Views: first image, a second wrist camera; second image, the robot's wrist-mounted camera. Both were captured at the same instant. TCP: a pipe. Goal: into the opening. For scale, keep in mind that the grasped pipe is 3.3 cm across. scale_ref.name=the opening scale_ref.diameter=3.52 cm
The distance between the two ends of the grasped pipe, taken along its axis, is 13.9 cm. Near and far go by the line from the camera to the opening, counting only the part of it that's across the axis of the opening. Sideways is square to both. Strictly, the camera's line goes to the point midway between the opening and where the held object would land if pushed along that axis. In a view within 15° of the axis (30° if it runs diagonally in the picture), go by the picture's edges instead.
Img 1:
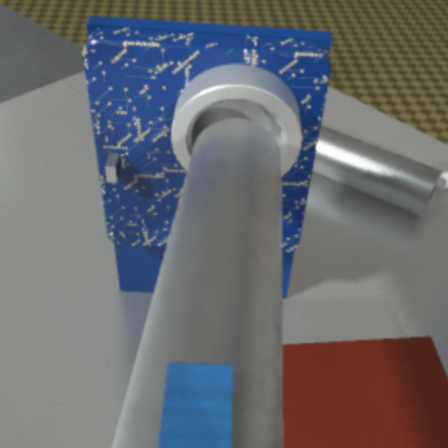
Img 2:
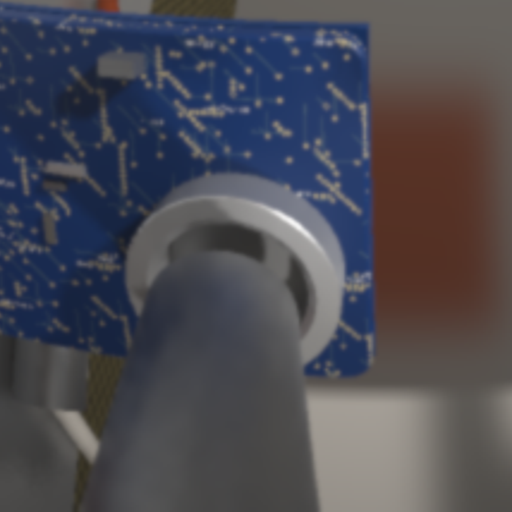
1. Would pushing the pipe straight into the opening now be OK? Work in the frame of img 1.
No. Tilt the pipe's back end 3° right and 9° away from the camera, pivoting on its tip. Then guide it straight in.

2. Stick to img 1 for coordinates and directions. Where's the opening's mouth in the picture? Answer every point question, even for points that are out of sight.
[236, 142]

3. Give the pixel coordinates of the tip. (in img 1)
[236, 158]

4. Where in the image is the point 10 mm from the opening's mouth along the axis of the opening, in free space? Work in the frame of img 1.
[235, 158]

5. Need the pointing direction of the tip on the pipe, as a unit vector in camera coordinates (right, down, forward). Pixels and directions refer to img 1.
[0.05, -0.53, 0.85]

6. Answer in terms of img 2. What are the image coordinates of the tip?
[221, 316]

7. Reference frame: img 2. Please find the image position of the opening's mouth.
[230, 293]

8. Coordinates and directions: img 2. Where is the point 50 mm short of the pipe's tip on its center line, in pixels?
[208, 452]

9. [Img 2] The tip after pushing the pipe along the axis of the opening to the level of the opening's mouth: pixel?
[230, 295]

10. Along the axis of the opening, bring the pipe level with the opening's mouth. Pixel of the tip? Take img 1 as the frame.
[237, 142]

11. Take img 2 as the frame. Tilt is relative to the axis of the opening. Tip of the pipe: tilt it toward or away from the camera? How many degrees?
Toward, 6°

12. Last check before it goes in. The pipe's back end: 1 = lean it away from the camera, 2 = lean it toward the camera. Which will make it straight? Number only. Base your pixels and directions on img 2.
1
